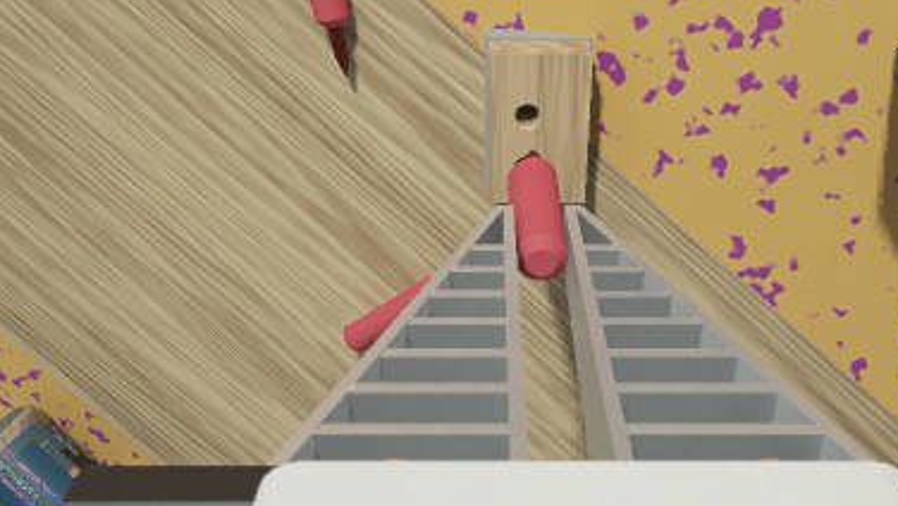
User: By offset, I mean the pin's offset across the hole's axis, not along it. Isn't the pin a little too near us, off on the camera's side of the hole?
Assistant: No
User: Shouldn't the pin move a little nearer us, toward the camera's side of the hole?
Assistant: Yes
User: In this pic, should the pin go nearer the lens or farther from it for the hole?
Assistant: Nearer
